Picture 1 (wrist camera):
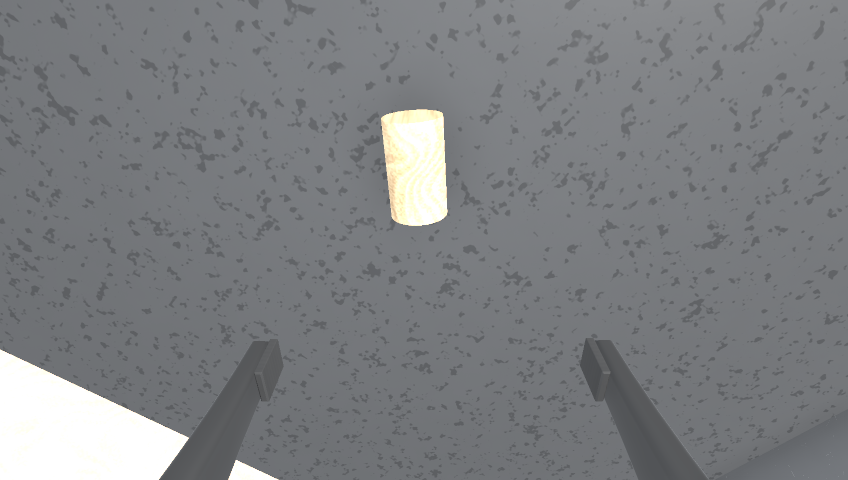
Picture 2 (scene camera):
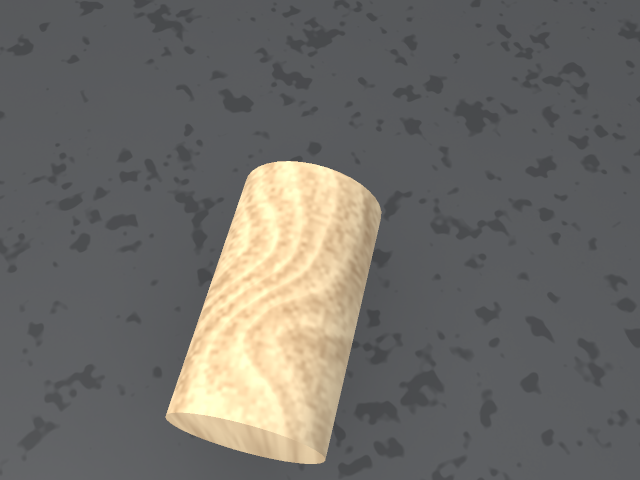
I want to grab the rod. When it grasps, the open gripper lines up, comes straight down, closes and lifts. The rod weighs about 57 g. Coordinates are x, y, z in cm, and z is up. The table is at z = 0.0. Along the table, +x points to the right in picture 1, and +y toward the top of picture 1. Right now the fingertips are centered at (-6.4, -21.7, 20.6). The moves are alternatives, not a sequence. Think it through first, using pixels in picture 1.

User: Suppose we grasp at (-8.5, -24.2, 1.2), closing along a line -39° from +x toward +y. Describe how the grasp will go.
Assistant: Open fingertips: (347, 156) and (449, 232)
Their height above the table: 1.2 cm
Way in: clear.
The fingers overlap it by 2.9 cm from their tips.
They meet a corner or a slope.
That's too steep for friction to hold.
Answer: It slips out as the fingers close.

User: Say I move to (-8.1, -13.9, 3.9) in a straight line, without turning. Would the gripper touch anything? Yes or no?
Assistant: Path of the gripper's tip: (431, 351) to (400, 48)
Height above the table: 20.6 cm to 3.9 cm
Nothing is in the way.
Answer: No
